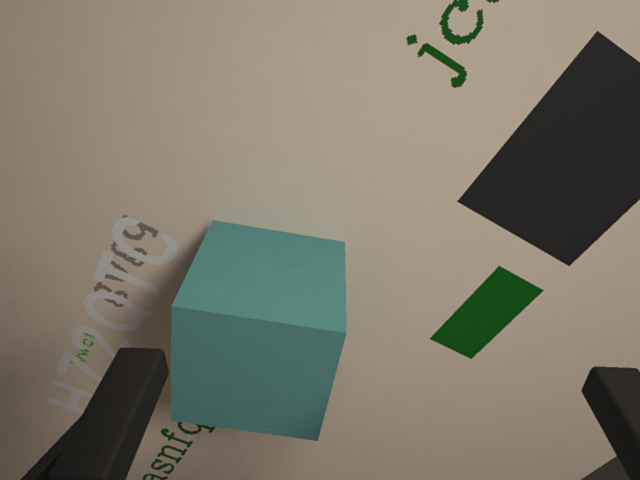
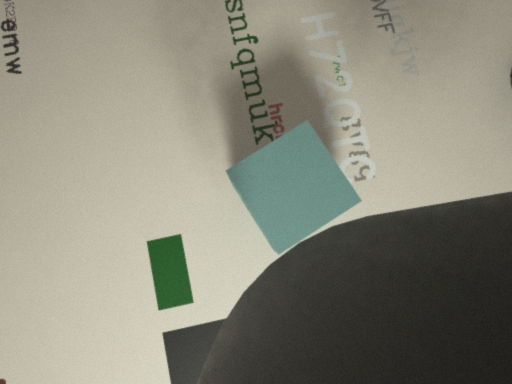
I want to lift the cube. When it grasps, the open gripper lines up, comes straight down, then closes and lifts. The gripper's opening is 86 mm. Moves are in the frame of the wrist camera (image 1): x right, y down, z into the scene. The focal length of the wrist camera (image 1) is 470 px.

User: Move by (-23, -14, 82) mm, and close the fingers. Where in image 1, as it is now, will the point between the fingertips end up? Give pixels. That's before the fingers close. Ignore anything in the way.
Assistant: (289, 272)

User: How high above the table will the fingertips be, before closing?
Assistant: 17 mm

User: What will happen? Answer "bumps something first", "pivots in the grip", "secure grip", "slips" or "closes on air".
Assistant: secure grip
